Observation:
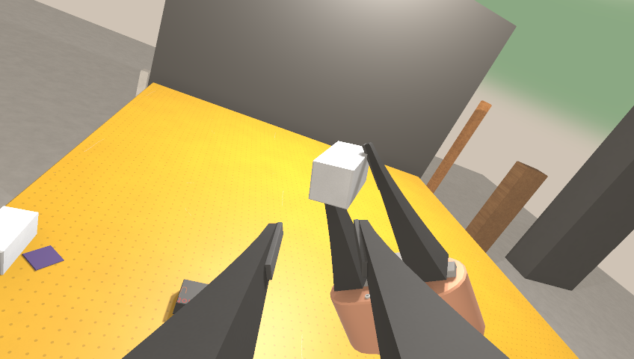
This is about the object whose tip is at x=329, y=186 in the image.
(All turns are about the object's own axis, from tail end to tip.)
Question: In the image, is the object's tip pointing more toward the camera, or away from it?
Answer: toward
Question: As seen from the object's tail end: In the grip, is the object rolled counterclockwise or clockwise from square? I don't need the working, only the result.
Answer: counterclockwise
